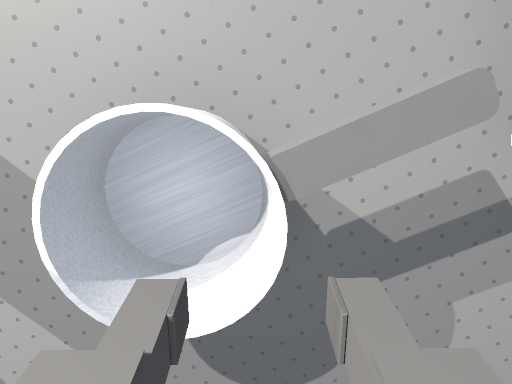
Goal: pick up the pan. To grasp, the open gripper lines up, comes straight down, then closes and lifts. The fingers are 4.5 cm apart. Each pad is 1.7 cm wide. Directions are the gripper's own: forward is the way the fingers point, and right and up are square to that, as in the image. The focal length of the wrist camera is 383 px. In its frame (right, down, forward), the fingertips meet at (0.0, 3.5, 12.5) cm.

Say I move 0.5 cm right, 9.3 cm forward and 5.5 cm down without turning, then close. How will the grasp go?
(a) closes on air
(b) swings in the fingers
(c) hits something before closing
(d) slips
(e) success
c

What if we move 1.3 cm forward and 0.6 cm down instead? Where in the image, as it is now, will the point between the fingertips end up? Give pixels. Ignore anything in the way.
(258, 292)

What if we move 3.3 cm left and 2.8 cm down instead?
(163, 369)
